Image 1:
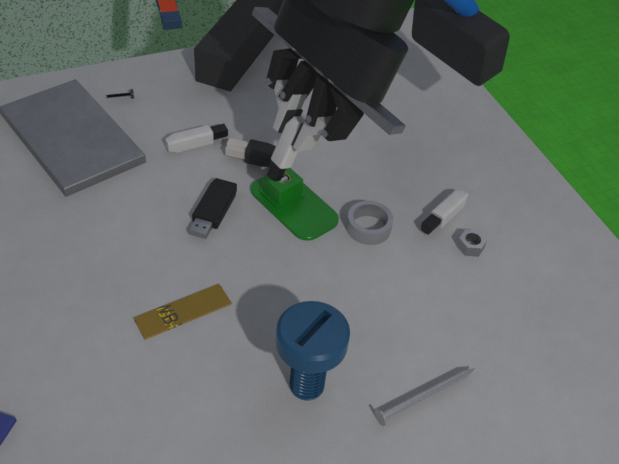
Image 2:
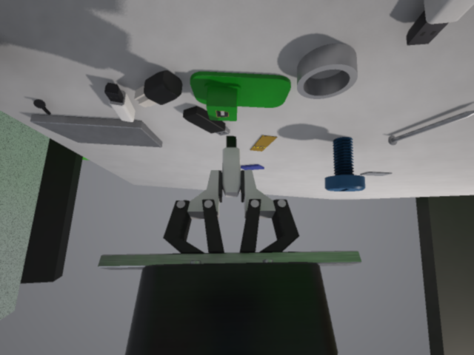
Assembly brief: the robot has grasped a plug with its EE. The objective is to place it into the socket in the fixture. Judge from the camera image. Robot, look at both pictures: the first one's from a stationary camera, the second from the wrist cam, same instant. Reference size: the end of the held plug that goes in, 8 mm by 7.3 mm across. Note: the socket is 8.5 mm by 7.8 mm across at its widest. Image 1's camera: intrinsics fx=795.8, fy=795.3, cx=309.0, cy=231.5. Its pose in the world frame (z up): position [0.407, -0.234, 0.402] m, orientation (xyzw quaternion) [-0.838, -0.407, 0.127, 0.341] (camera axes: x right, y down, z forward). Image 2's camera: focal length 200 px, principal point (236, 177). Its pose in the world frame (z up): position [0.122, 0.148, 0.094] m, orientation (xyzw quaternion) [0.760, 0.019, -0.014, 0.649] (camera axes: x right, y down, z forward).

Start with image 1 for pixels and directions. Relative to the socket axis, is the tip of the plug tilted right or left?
left
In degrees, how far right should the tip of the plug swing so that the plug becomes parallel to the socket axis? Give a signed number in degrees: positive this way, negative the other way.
18
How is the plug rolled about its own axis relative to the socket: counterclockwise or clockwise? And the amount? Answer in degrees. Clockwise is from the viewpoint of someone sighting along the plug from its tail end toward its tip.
0°
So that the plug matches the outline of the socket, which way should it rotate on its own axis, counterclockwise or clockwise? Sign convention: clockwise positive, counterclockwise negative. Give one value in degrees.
0
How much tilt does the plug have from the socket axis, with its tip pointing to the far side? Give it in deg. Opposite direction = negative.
-12
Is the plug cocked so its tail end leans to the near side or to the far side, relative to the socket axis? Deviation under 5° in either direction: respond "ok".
far side
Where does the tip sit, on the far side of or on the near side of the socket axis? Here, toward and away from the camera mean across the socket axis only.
near side
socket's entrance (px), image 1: (283, 178)
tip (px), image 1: (274, 177)
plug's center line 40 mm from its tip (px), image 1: (296, 127)
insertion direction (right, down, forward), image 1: [-0.06, 0.68, 0.73]
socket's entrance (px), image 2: (222, 114)
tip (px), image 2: (231, 139)
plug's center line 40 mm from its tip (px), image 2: (231, 187)
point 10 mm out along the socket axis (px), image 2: (221, 128)
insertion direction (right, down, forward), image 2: [0.05, -0.99, 0.16]
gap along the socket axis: 12.6 mm
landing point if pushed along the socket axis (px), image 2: (232, 122)
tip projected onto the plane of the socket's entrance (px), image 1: (273, 191)
